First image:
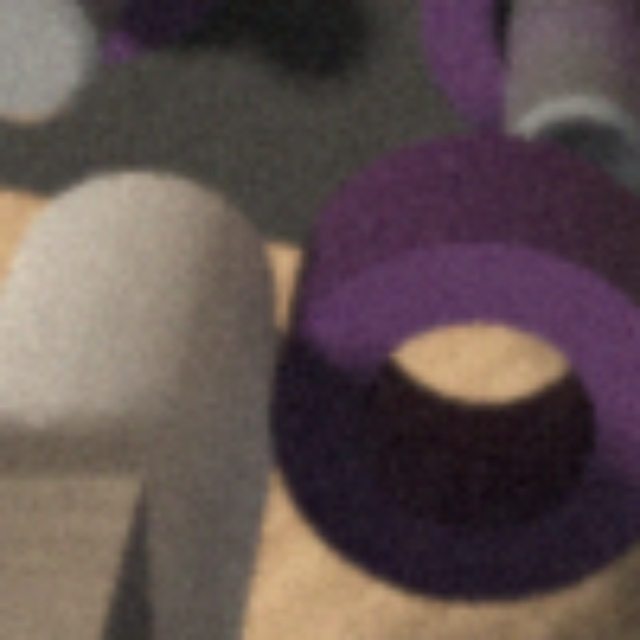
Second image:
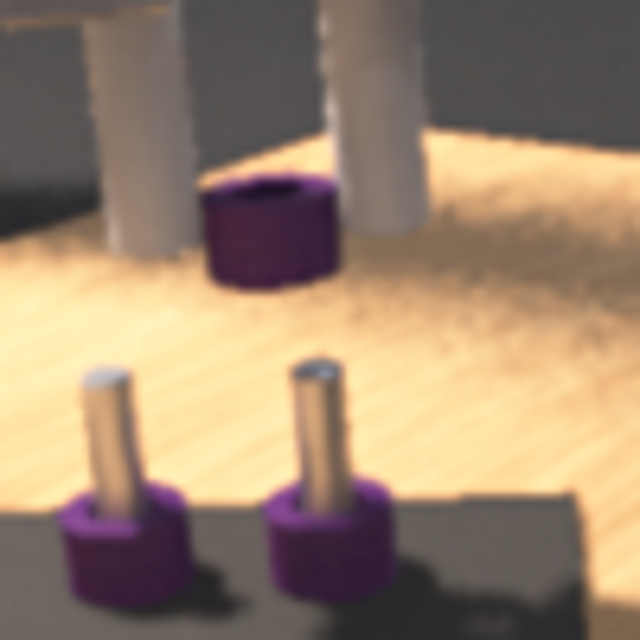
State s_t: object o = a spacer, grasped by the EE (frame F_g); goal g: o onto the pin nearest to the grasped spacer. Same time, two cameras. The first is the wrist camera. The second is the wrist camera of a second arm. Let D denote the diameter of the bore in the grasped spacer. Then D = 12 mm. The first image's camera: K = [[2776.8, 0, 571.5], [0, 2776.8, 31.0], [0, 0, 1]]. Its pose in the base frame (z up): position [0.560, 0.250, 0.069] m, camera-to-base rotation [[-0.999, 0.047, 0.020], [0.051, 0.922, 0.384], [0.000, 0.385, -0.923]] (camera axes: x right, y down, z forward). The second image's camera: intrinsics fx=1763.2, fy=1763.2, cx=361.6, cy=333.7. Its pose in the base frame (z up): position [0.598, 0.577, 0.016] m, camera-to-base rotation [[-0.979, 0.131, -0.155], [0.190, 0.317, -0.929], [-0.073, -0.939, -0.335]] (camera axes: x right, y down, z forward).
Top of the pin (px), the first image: (578, 171)
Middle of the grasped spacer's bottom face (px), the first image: (485, 304)
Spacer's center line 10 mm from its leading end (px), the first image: (480, 397)
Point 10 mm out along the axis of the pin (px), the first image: (578, 247)
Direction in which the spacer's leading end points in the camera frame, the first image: [0.00, -0.38, 0.92]
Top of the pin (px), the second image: (316, 364)
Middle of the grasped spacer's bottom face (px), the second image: (275, 272)
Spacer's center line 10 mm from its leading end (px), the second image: (269, 209)
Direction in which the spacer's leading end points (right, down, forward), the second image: [0.07, 0.94, 0.34]
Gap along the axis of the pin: 15.8 mm
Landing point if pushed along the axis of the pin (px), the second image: (284, 369)
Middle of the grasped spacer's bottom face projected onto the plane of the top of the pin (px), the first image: (493, 178)

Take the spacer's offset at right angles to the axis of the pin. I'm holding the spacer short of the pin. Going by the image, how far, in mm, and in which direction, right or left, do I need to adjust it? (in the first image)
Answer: 5.1 mm, right

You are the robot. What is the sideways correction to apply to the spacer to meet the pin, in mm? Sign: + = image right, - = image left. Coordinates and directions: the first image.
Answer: +5.1 mm
